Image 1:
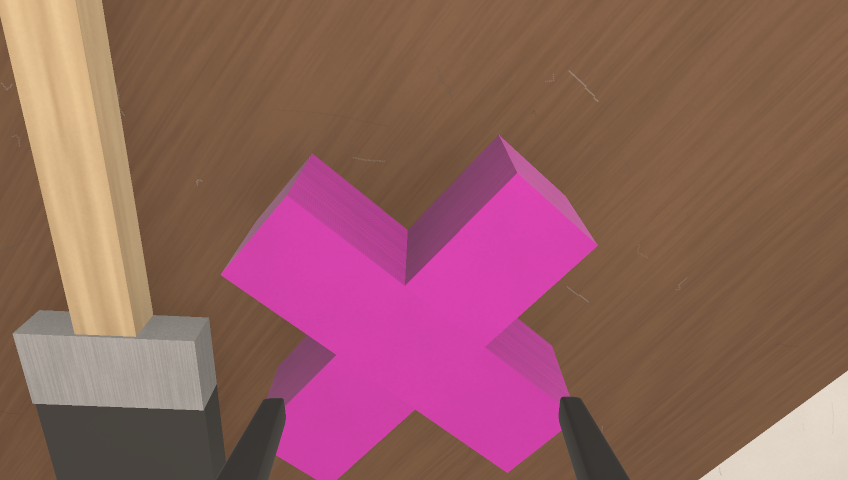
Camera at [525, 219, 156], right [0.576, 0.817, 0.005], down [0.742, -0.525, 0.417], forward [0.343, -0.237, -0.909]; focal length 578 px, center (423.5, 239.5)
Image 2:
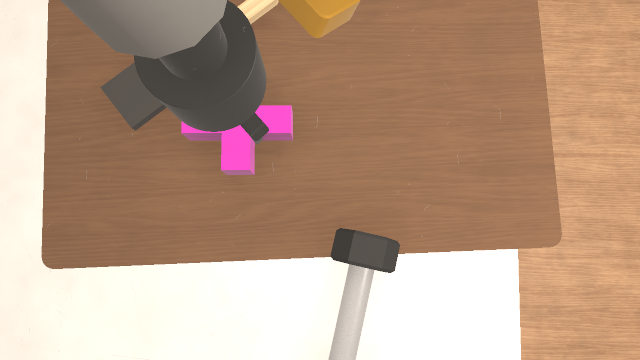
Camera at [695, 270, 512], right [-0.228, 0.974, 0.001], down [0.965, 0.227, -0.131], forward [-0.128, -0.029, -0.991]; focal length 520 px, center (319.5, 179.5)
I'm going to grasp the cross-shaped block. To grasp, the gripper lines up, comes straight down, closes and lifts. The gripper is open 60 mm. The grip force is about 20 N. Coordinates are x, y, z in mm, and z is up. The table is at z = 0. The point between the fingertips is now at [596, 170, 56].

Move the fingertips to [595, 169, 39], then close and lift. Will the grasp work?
No.

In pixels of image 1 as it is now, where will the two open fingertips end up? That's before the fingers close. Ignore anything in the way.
[296, 360] and [539, 359]

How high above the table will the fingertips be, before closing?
39 mm
